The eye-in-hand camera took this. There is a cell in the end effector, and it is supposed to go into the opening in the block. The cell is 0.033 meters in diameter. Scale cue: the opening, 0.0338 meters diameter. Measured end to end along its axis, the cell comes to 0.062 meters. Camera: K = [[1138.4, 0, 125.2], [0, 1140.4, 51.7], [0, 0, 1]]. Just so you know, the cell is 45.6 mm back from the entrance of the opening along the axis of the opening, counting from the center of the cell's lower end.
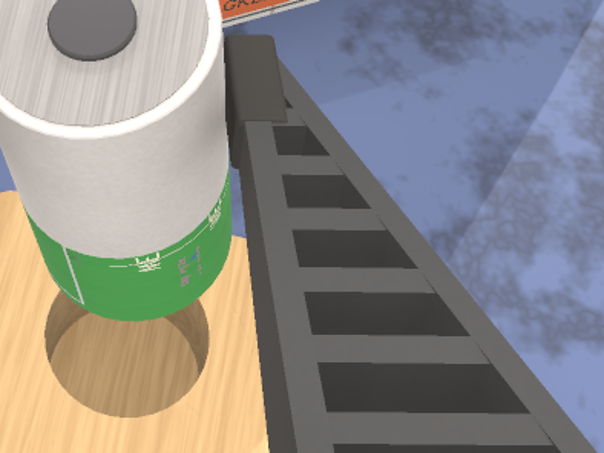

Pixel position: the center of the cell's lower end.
(136, 230)
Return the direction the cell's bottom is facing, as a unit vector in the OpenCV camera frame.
[0.10, 0.56, 0.82]
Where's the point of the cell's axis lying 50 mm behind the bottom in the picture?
(102, 72)
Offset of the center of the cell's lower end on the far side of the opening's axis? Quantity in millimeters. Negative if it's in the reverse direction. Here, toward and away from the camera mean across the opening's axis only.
1.9
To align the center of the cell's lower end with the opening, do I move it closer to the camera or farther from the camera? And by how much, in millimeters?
Closer, 1.9 mm
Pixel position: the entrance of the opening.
(127, 334)
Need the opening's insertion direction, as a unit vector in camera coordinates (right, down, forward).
[-0.03, 0.56, 0.83]
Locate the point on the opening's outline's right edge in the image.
(209, 342)
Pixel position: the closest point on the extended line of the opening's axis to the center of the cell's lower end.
(135, 240)
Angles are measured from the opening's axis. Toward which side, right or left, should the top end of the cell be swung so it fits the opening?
right
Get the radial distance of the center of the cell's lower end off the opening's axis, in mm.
1.9 mm
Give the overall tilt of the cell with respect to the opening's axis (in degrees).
7°
